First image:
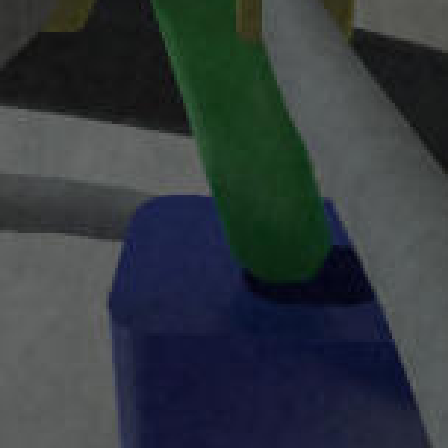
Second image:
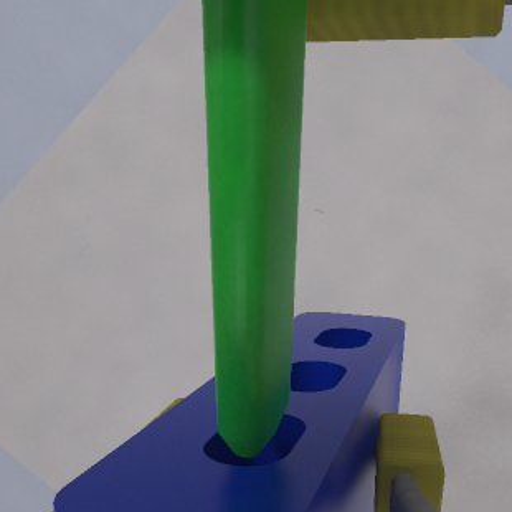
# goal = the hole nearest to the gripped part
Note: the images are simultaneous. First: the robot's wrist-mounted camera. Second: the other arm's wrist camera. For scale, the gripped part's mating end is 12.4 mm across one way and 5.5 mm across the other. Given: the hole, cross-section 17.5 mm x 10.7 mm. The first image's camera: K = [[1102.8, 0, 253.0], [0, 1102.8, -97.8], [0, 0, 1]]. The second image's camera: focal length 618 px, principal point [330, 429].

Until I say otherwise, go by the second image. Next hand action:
Swing the gripped part's rear end 13° to the far side, pivoting on its leading end. Turn it 6° counterclockwise, as seen from its rear end. Shift the gripped part 3 mm to the far side. Then push it straight in.

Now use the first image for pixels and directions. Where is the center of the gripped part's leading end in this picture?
[288, 270]

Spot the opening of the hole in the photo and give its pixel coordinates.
[314, 273]

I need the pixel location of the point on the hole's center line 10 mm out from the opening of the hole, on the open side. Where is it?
[314, 204]

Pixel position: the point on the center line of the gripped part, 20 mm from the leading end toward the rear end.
[250, 139]

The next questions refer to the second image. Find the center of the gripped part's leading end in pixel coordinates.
[254, 439]

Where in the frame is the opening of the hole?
[257, 436]

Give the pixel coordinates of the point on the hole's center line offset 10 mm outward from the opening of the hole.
[256, 360]

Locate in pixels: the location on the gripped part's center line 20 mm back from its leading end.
[255, 282]

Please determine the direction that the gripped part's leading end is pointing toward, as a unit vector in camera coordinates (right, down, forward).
[-0.08, 0.82, 0.57]

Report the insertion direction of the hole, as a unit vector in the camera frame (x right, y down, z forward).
[-0.03, 0.92, 0.38]

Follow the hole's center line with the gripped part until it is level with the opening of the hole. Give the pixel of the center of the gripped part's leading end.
[254, 446]

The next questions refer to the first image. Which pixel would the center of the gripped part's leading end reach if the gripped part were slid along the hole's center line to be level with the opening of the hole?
[288, 276]
